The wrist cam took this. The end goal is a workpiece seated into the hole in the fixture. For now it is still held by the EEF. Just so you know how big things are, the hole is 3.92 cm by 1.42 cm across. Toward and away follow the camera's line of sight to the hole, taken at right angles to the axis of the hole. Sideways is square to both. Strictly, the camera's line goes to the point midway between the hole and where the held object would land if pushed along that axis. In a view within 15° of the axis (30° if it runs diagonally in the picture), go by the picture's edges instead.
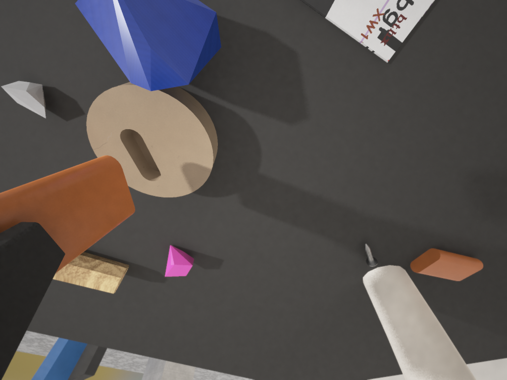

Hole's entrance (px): (141, 157)
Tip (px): (118, 187)
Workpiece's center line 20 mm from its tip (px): (86, 205)
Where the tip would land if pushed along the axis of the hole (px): (139, 164)
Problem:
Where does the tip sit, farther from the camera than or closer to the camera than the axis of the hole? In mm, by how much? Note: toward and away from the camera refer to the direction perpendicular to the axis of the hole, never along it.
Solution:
7 mm farther
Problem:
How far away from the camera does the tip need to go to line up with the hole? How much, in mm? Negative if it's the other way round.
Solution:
-7
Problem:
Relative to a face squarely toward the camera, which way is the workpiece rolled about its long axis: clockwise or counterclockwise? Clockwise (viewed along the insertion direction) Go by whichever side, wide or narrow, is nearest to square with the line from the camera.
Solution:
Clockwise
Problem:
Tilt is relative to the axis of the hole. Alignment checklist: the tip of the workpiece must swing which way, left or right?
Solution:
left
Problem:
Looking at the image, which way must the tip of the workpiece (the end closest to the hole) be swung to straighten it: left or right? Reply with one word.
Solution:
left
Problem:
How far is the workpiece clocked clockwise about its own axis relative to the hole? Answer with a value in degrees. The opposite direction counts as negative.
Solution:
9
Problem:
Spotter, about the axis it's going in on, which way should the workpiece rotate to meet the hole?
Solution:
Counterclockwise
